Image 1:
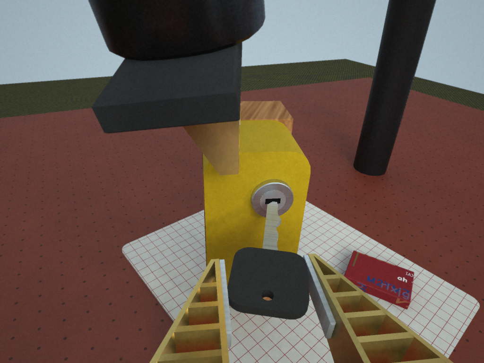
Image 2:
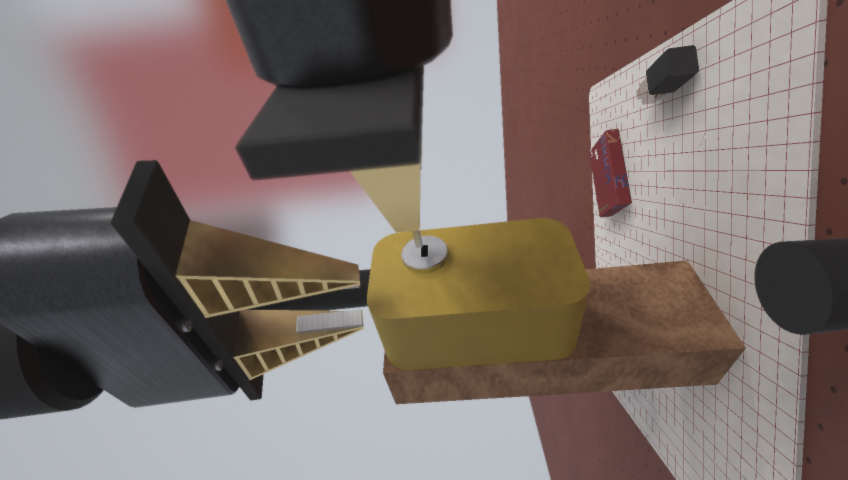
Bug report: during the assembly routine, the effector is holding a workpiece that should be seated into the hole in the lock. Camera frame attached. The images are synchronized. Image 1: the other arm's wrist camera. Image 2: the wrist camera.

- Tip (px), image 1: [274, 203]
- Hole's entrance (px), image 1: [272, 201]
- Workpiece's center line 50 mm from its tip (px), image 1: [268, 288]
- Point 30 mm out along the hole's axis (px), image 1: [287, 243]
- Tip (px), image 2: [419, 244]
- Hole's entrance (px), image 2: [424, 251]
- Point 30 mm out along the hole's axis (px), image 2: [414, 196]
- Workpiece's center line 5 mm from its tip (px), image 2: [418, 238]
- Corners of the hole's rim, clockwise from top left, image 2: [420, 245], [427, 244], [427, 256], [420, 257]
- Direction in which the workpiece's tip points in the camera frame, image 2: [0.13, 0.52, 0.84]
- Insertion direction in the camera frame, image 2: [0.13, 0.72, 0.69]
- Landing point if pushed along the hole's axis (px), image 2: [421, 251]
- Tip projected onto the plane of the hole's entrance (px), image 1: [272, 198]
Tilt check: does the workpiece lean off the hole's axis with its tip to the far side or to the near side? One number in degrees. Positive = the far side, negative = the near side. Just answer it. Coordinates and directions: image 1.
5.4
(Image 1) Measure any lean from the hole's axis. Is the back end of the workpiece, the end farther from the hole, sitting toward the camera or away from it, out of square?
Toward the camera
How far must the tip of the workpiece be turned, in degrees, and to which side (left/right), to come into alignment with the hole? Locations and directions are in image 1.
13.3 degrees, left
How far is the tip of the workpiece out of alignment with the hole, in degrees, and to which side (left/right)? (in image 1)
13.3 degrees, right
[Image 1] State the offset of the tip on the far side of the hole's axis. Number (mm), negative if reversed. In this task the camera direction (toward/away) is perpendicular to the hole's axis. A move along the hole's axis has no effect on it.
-1.4
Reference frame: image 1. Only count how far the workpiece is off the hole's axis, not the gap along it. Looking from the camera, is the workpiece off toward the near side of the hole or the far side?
Near side
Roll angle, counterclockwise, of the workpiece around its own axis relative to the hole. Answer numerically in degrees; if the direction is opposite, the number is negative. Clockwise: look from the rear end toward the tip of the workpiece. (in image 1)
-0.8
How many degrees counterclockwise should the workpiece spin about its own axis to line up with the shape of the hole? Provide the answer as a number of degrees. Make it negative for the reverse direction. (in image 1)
0.8
